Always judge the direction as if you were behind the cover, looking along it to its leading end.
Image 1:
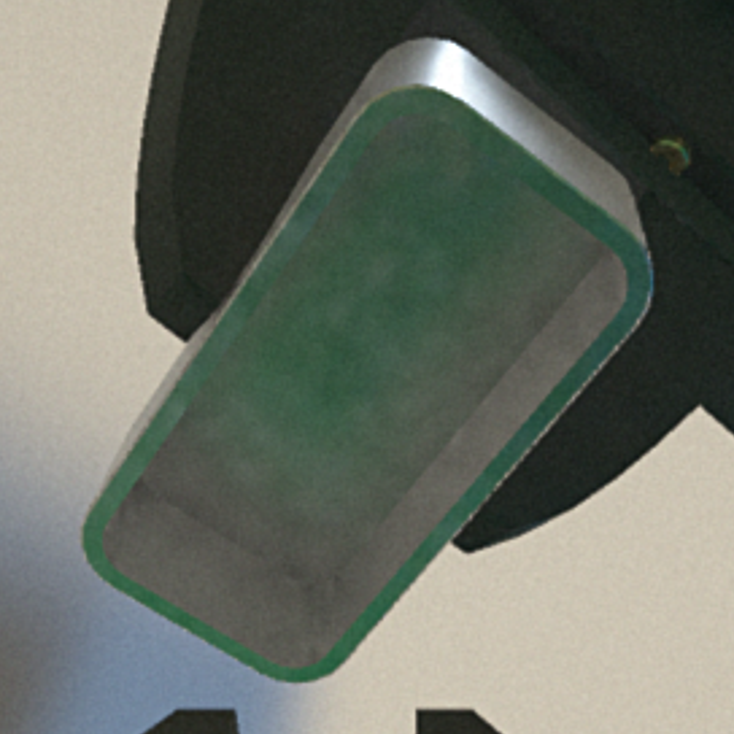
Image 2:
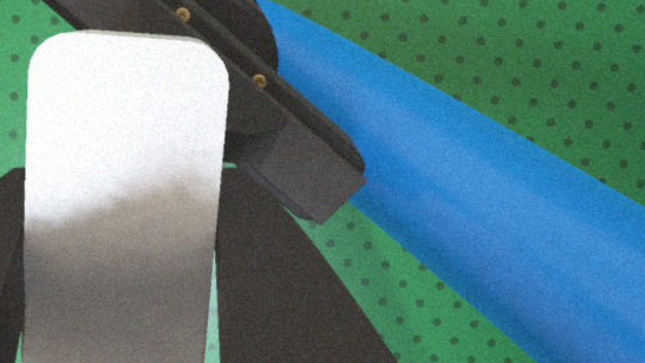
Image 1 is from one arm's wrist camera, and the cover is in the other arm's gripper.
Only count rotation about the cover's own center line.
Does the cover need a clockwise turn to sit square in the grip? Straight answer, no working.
no

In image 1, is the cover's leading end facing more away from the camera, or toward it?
toward

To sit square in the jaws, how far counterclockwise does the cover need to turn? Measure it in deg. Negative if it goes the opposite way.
+4
